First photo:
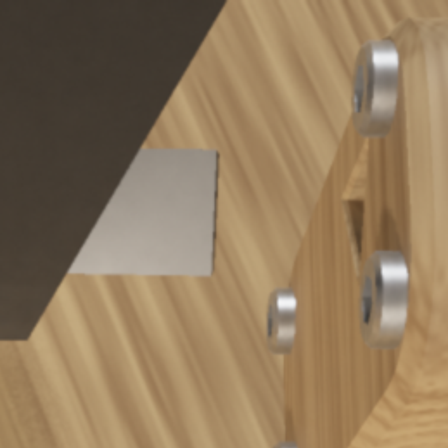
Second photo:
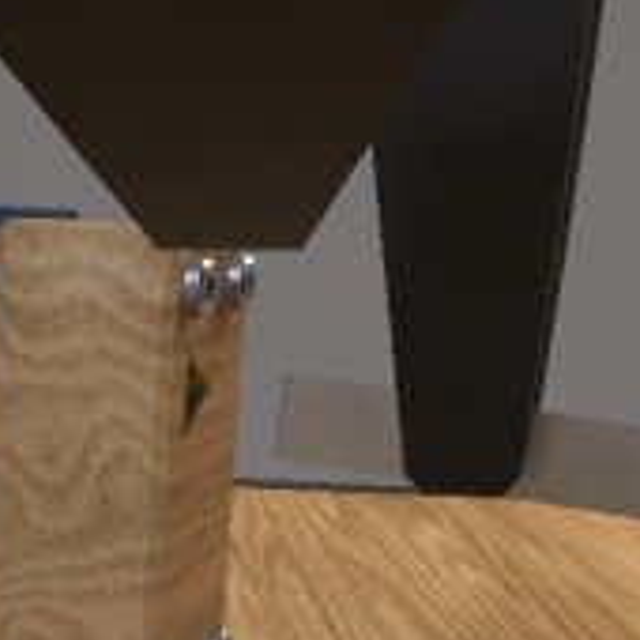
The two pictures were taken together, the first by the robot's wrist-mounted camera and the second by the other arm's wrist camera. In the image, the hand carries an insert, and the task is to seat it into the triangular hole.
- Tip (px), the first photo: (215, 210)
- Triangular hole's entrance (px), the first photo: (355, 206)
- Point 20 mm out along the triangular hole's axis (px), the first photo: (63, 204)
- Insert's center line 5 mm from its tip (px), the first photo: (143, 209)
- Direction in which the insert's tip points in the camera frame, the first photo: [0.99, 0.03, -0.10]
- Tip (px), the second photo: (287, 413)
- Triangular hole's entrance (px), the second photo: (194, 396)
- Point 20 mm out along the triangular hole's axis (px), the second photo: (394, 417)
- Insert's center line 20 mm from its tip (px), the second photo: (490, 445)
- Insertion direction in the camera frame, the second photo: [-0.96, -0.10, 0.26]
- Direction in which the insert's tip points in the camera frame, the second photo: [-0.95, -0.15, 0.28]
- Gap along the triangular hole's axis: 0.0095 m
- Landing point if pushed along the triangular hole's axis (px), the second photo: (194, 403)
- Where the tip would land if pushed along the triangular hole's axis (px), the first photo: (353, 210)

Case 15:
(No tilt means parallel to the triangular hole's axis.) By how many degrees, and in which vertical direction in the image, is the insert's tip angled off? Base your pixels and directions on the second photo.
3° up

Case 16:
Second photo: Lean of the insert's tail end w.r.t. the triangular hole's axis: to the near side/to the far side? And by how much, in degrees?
1° to the near side

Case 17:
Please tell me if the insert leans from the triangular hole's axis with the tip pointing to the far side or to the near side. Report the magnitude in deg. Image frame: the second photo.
1° to the far side

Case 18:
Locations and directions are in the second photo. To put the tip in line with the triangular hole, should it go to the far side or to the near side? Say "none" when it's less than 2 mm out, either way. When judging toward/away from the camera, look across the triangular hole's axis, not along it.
none

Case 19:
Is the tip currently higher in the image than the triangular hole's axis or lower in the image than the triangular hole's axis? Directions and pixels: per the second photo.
Lower

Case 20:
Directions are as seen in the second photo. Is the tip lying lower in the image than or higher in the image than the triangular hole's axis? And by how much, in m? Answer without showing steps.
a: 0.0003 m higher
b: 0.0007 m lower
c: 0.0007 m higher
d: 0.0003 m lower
b

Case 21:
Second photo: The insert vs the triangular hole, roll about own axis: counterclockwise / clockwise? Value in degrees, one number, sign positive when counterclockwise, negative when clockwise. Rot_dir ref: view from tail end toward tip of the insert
0
